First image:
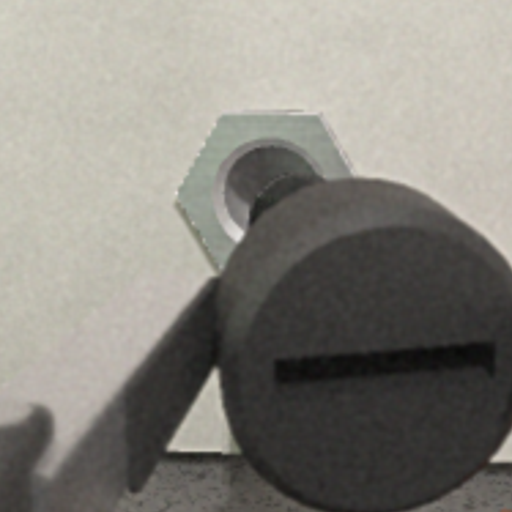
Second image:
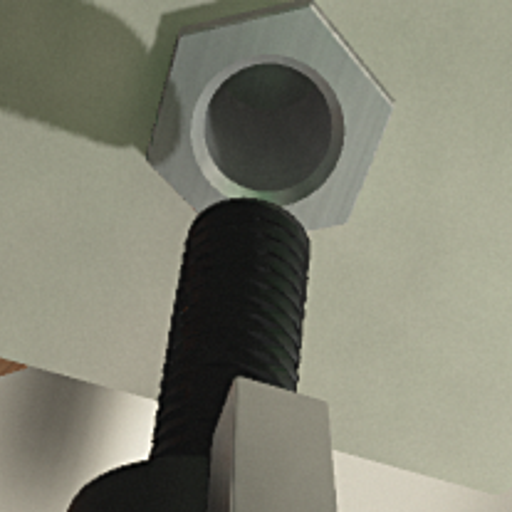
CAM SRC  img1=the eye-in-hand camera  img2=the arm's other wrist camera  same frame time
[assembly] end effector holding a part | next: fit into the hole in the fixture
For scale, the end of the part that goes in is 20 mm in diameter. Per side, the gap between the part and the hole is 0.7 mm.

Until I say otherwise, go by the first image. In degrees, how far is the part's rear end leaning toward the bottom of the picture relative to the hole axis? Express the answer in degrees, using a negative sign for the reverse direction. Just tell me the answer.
-1
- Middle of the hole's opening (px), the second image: x=267, y=134
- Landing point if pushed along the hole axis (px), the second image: x=251, y=187
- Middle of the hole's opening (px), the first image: x=270, y=196
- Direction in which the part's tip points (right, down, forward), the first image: [-0.23, -0.12, 0.97]
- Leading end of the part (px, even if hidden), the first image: x=298, y=220
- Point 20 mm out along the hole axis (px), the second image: x=266, y=186
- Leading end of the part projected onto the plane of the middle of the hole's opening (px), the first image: x=313, y=196
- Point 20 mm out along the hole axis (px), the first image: x=251, y=219
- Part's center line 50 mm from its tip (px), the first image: x=346, y=300

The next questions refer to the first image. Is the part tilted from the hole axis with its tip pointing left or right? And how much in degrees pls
Left, 17°
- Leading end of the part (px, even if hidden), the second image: x=248, y=244
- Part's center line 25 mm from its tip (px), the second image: x=232, y=364

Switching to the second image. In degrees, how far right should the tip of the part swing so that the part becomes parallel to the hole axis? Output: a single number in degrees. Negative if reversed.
-4

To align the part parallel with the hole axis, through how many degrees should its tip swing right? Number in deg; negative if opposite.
-4

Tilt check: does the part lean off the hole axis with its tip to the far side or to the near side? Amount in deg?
Near side, 16°
